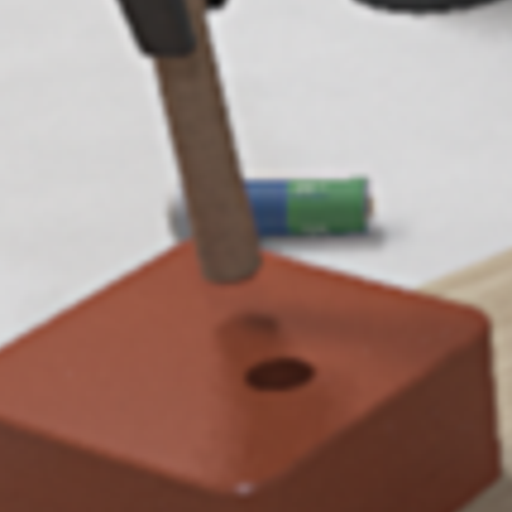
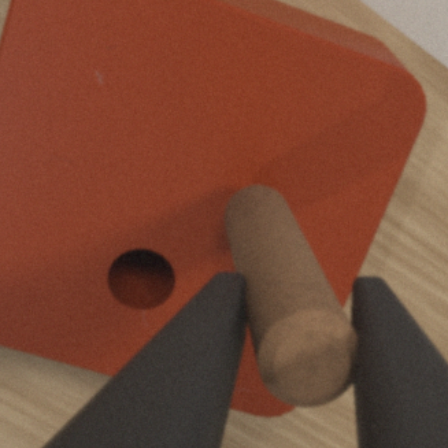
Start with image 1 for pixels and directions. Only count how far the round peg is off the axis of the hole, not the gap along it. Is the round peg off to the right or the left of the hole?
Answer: It's off to the left.

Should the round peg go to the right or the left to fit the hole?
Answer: It should go to the right.

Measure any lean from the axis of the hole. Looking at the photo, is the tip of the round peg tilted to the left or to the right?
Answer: To the right.

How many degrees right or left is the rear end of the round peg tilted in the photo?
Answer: 5° left.

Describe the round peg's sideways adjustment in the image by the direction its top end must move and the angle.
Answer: Right, 5°

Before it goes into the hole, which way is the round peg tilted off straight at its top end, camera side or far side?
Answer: Far side

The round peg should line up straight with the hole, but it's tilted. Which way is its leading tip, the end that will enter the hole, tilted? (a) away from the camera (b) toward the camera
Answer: b

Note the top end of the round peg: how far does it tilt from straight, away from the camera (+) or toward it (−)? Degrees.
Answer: 5°

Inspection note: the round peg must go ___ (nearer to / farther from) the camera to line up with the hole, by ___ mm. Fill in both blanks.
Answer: Nearer to, 29 mm

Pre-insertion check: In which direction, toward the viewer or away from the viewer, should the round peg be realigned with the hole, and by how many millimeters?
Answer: Toward the viewer, 29 mm

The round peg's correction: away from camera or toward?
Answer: Toward the camera.
